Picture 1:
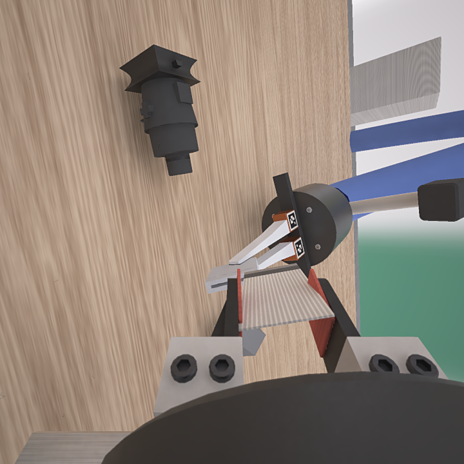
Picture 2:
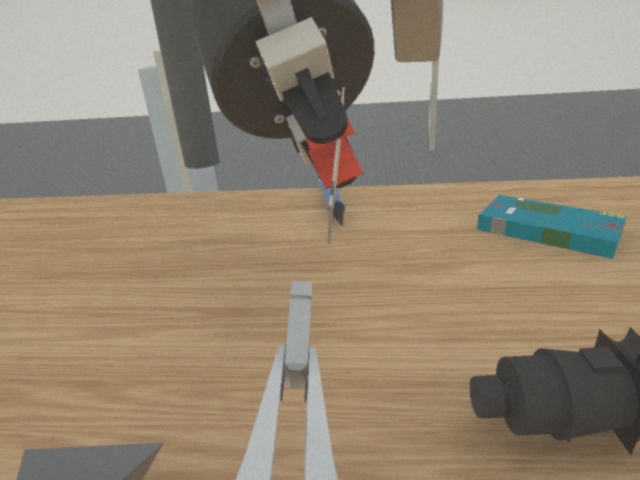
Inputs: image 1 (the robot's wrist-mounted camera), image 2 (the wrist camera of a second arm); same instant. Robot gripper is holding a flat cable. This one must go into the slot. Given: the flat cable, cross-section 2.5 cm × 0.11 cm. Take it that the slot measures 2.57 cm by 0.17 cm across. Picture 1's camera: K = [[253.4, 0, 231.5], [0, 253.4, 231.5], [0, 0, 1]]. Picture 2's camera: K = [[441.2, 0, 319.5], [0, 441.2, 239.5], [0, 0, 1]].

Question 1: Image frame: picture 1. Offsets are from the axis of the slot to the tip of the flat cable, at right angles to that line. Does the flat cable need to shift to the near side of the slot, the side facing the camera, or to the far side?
far

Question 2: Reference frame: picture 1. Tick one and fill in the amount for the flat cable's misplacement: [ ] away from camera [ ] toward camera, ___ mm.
Toward camera, 13.6 mm

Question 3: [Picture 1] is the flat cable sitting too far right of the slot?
yes

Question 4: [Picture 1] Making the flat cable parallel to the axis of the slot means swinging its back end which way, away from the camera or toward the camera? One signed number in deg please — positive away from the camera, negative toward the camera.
3

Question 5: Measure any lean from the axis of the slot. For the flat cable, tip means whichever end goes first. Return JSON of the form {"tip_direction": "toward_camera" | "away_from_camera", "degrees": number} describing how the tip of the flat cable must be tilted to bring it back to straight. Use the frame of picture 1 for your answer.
{"tip_direction": "toward_camera", "degrees": 3}

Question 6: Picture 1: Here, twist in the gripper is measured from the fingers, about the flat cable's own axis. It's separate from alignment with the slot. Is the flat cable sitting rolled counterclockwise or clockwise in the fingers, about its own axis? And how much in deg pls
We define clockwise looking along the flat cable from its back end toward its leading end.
Counterclockwise, 12°

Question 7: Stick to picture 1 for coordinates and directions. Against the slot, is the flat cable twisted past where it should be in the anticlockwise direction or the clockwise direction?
clockwise

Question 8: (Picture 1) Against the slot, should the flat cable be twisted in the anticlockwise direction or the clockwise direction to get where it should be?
anticlockwise
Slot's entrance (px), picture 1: (232, 282)
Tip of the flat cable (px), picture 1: (270, 268)
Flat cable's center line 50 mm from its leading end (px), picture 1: (282, 312)
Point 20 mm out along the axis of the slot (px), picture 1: (229, 296)
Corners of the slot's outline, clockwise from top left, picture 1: (210, 285), (254, 275), (254, 278), (211, 288)
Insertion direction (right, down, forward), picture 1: [0.07, -0.16, 0.99]
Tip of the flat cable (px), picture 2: (329, 225)
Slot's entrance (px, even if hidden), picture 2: (300, 299)
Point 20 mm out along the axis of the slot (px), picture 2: (304, 252)
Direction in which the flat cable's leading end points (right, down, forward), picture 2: [-0.10, 0.86, -0.51]
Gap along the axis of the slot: 19.0 mm
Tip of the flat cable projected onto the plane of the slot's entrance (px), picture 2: (327, 274)
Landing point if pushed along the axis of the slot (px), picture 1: (267, 258)

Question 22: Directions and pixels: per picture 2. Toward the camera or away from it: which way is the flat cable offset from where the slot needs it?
Toward

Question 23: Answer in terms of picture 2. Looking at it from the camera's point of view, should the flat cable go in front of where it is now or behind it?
behind
